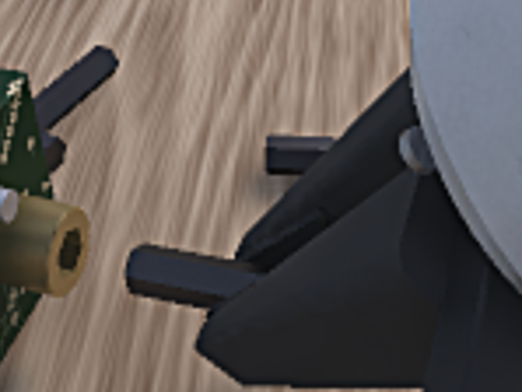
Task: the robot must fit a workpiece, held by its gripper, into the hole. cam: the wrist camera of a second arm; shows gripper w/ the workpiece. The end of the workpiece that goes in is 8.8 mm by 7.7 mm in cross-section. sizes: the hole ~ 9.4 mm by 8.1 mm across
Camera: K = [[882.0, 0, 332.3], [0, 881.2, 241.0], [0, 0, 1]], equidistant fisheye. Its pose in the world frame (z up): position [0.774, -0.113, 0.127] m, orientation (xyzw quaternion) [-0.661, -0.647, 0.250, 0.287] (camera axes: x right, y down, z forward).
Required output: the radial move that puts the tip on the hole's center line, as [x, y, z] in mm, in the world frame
[0.0, 0.0, 0.0]
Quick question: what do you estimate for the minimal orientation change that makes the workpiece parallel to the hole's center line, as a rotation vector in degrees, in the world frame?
[-3, 1, 0]
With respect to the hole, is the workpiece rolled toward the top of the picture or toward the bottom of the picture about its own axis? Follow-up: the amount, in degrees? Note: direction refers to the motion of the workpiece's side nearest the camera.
Unclear from this view: probably between 8.0° up and 23.0° down. I'd look again from closer, or from another side.
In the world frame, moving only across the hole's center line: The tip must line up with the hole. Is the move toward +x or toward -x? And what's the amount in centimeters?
0.00 cm
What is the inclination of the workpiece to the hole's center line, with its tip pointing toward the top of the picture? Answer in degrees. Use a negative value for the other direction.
-1.9
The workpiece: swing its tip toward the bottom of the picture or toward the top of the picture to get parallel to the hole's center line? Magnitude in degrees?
Up, 1.9°
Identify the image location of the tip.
(133, 267)
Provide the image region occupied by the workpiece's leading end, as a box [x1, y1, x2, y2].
[124, 246, 142, 289]
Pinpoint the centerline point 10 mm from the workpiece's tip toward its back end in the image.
(189, 278)
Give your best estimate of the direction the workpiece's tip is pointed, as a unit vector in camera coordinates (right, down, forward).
[-0.97, -0.17, 0.18]
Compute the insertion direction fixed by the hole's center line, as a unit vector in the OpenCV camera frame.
[-0.97, -0.21, 0.15]
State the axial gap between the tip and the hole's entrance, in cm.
1.20 cm
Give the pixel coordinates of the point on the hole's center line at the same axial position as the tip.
(133, 267)
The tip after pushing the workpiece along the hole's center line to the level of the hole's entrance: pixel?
(70, 252)
